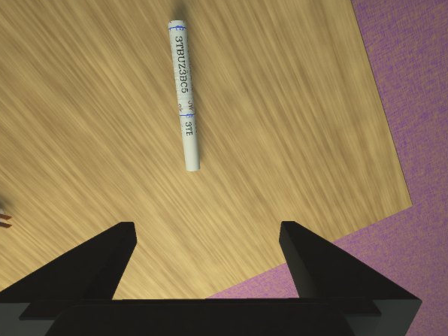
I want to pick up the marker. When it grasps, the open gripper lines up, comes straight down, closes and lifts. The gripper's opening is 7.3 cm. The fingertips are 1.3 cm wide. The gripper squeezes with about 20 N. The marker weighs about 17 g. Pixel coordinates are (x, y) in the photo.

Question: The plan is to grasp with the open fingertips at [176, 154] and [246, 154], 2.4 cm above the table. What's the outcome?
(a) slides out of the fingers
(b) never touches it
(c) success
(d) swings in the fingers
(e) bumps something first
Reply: b
